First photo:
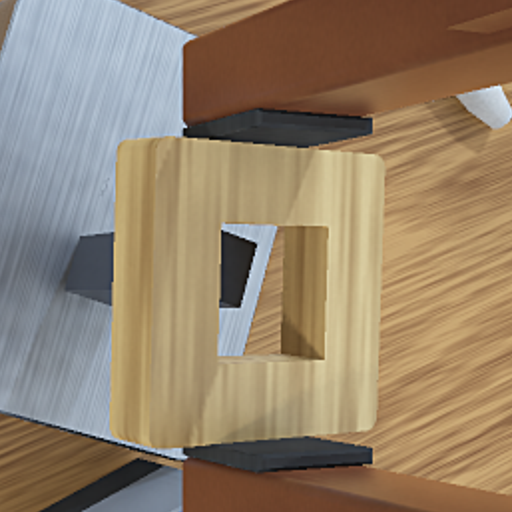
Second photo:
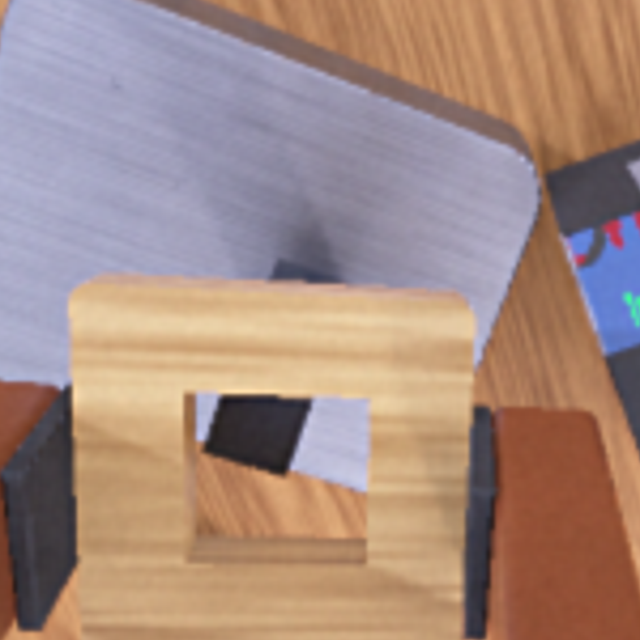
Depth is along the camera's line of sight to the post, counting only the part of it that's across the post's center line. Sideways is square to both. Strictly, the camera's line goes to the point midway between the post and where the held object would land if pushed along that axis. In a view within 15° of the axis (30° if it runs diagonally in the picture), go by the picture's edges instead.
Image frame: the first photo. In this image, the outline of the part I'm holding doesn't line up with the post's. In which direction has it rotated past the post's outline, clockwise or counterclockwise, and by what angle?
Counterclockwise, 17.0°.
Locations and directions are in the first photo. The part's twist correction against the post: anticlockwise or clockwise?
The twist correction is clockwise.
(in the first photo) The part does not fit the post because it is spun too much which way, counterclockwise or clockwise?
counterclockwise
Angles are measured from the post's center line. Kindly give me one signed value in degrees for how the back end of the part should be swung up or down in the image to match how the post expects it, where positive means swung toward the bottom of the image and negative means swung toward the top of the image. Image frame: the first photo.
-3.5°
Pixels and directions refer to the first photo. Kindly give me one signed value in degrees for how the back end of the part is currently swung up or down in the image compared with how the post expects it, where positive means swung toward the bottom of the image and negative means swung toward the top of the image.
+3.5°
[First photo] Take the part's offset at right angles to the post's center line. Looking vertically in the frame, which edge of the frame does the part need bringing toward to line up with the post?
The top edge
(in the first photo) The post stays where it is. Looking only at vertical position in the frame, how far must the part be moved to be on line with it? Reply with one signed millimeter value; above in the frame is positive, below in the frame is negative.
+3.5 mm
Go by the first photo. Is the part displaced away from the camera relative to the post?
No
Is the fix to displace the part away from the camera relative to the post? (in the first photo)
Yes
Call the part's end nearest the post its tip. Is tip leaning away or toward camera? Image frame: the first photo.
toward
